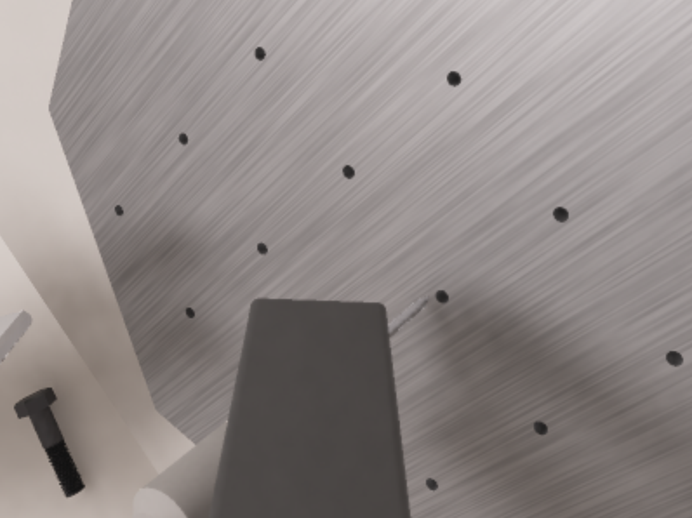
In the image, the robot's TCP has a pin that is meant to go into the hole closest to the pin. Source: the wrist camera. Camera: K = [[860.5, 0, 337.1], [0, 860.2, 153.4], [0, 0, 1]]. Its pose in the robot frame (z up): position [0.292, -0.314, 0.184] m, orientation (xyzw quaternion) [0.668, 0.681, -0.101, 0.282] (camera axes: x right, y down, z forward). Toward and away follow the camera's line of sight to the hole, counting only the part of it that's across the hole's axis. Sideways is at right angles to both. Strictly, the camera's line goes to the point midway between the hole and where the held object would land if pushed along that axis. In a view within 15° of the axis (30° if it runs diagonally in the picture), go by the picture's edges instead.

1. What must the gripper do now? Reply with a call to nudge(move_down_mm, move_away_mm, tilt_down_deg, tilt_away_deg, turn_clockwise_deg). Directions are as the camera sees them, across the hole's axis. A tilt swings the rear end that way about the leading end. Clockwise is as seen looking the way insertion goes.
nudge(1.6, -2.1, 0, -3, 0)
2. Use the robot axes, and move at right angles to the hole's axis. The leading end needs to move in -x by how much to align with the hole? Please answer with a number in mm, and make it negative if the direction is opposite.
0.4
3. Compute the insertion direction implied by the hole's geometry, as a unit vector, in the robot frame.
[0.00, 0.00, -1.00]
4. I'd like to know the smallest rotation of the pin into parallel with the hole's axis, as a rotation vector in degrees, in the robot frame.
[-2, -2, 0]
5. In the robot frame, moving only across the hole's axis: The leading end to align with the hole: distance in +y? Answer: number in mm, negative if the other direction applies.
2.6
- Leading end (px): (428, 296)
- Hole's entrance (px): (442, 296)
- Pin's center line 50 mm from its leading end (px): (265, 438)
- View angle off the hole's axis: 34°
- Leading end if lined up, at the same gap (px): (441, 297)
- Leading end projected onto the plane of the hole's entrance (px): (429, 296)
